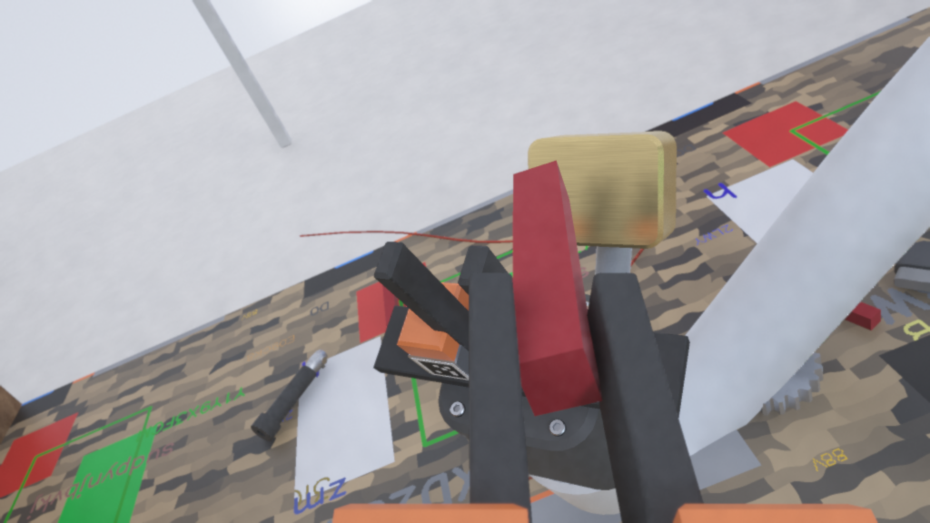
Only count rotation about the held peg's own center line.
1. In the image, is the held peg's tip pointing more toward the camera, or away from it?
Away
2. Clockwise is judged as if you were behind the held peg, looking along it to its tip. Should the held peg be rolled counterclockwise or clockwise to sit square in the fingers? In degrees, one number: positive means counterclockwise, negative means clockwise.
-21
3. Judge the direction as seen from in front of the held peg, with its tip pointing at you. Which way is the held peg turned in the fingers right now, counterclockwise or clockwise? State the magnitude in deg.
21 degrees clockwise
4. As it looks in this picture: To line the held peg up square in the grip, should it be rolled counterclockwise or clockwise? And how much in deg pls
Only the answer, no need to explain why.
21 degrees clockwise
